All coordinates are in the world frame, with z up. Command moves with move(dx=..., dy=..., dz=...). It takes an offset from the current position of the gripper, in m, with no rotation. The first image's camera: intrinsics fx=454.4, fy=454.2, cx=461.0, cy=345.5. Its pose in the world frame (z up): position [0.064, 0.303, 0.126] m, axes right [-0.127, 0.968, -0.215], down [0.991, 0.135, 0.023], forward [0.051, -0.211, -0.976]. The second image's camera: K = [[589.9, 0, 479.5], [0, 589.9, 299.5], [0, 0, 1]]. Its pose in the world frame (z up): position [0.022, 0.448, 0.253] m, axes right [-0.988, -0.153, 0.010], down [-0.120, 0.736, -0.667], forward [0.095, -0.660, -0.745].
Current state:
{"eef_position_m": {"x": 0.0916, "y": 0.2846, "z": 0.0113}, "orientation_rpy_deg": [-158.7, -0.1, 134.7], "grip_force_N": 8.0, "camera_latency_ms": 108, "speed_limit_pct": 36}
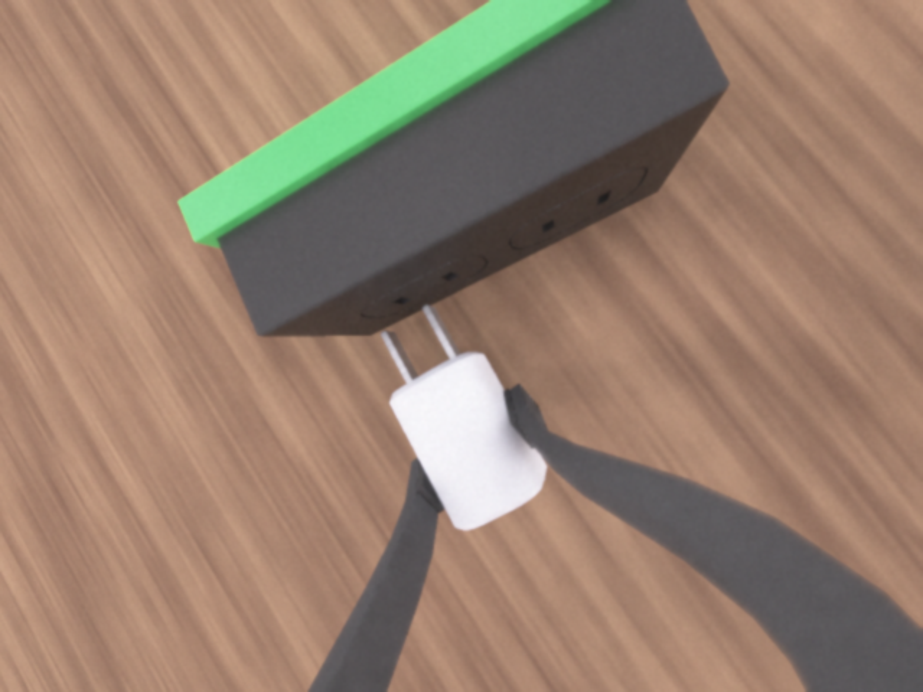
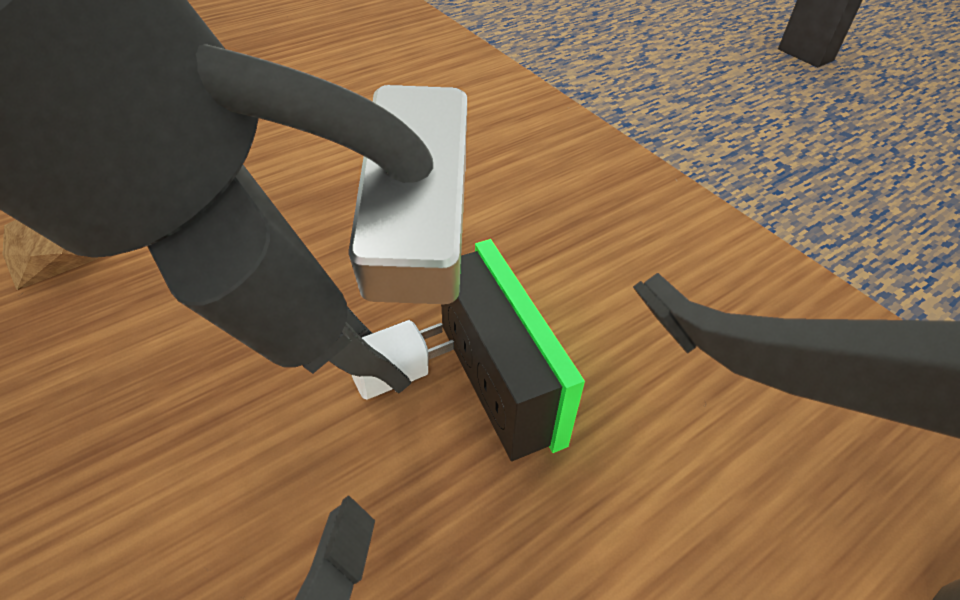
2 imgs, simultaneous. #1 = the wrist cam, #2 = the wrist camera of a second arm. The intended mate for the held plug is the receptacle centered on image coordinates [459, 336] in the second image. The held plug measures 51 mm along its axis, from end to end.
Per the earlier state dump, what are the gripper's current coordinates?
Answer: {"x": 0.0916, "y": 0.2846, "z": 0.0113}
